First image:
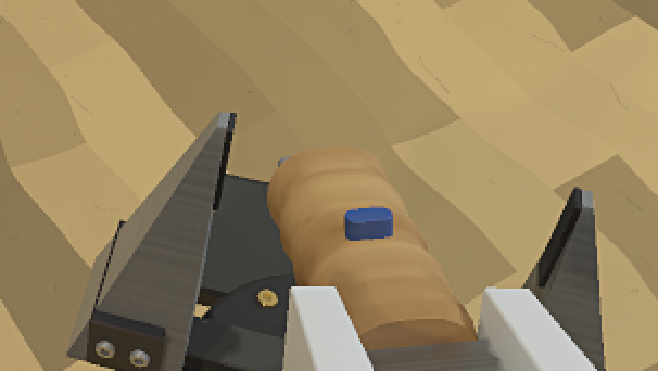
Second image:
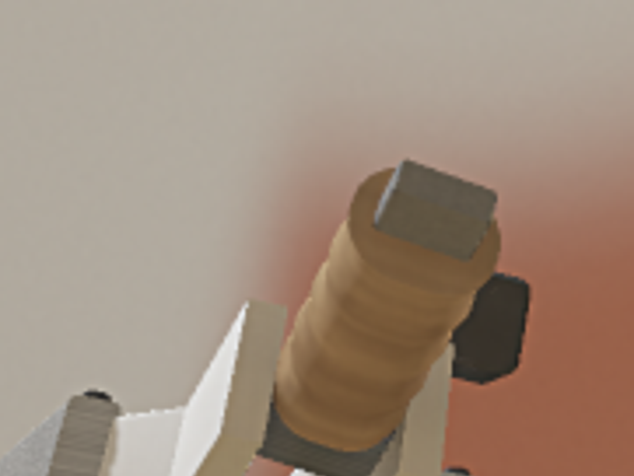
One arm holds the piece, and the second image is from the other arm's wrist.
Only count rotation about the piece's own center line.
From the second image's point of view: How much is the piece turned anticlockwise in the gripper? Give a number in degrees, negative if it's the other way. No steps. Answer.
-7
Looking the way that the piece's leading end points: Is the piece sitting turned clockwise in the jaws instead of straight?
no
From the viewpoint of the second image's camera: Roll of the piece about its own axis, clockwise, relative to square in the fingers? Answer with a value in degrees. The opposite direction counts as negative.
7
